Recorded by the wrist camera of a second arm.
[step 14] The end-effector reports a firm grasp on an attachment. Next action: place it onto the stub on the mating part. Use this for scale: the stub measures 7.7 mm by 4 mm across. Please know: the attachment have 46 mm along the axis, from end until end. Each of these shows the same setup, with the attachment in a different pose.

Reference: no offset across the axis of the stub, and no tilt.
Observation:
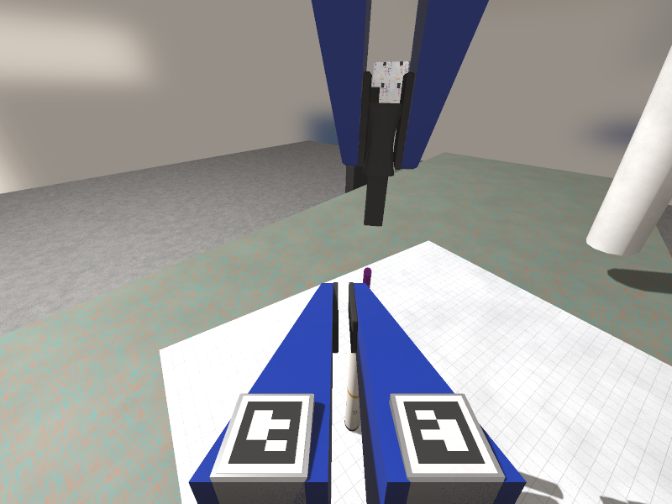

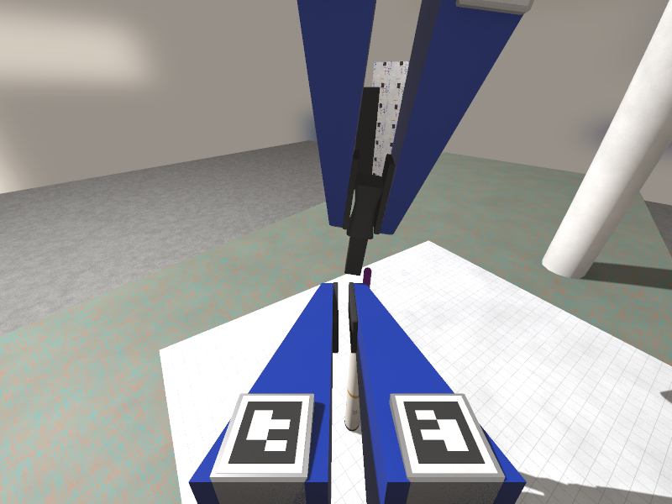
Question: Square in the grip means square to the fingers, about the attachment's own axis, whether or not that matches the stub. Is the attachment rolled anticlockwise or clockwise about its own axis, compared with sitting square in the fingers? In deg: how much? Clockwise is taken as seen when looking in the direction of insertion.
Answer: 0 degrees
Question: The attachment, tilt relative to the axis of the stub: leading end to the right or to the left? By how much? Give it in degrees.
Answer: left, 6 degrees
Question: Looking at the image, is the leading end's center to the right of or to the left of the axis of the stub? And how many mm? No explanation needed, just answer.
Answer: left, 7.7 mm
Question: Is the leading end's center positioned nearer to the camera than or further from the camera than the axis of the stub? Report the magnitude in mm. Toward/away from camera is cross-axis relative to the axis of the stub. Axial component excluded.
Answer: further, 0.4 mm
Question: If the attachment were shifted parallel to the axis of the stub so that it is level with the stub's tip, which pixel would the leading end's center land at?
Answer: (352, 269)

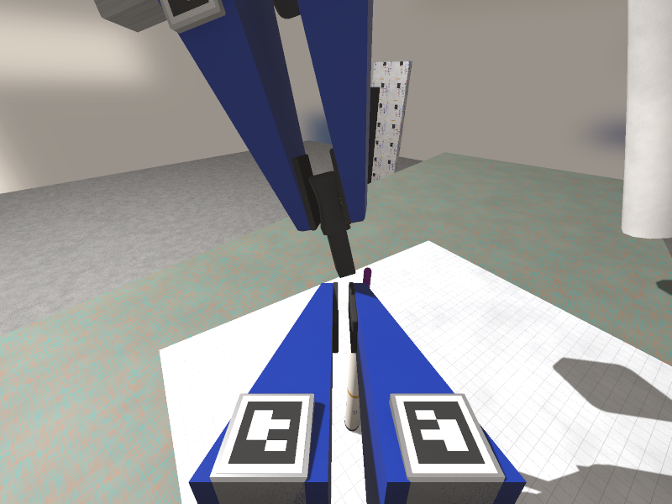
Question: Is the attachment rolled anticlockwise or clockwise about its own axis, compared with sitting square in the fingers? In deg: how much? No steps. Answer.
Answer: anticlockwise, 20 degrees
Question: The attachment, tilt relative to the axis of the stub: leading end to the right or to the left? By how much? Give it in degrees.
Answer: right, 15 degrees
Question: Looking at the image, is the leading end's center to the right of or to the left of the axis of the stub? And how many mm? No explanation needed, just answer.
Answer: left, 11.0 mm
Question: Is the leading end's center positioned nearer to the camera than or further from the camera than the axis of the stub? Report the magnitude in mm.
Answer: nearer, 6.6 mm
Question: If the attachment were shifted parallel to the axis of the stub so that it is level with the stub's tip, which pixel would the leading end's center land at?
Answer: (345, 277)

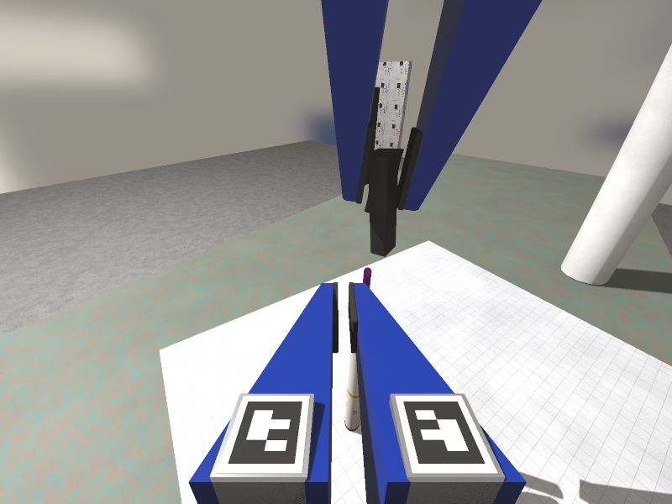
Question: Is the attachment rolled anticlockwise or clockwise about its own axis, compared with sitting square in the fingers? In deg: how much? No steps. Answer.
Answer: clockwise, 28 degrees
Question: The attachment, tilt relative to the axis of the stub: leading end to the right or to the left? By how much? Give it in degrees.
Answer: right, 6 degrees
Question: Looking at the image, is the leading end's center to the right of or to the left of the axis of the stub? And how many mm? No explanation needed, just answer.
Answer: right, 6.4 mm
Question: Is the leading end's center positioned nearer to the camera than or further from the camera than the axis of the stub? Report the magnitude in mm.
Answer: further, 3.9 mm
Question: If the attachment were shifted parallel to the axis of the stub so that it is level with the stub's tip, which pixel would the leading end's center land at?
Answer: (380, 268)

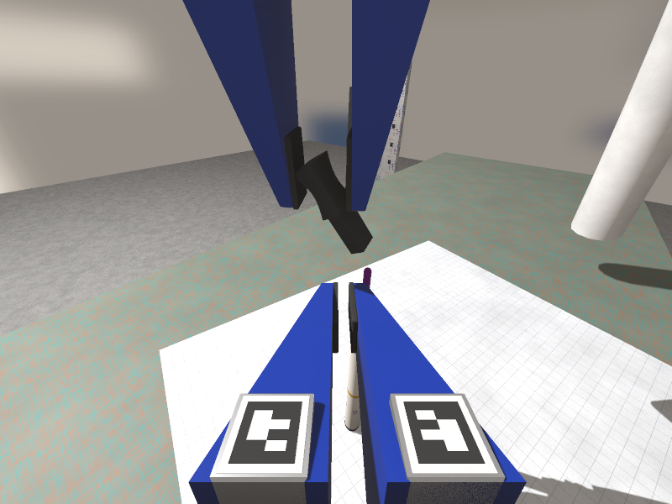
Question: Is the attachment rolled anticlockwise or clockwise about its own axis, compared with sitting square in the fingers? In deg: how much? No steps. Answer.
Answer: clockwise, 24 degrees
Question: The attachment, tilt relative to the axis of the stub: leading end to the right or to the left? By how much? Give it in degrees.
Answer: right, 33 degrees
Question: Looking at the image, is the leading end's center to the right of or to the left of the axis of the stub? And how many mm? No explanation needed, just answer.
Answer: left, 3.9 mm
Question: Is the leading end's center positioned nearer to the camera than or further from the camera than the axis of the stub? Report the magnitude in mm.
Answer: further, 2.4 mm
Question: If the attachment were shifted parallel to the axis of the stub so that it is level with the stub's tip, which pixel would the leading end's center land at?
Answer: (360, 268)

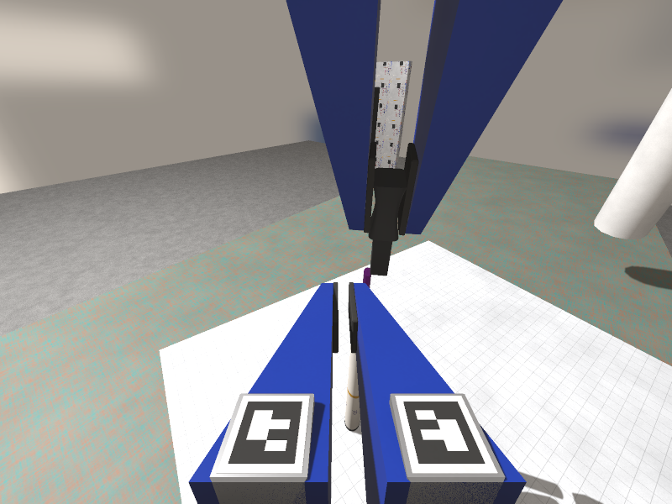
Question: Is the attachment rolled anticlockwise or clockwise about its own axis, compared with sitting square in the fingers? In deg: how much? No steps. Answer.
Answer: 0 degrees
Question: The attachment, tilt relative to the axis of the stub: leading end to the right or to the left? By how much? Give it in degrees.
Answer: 0 degrees
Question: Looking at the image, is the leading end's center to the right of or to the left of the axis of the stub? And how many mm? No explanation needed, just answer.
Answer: right, 5.1 mm
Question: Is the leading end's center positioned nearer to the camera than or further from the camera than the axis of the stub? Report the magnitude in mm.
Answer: nearer, 3.8 mm
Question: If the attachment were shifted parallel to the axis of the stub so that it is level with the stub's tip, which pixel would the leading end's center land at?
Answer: (377, 277)
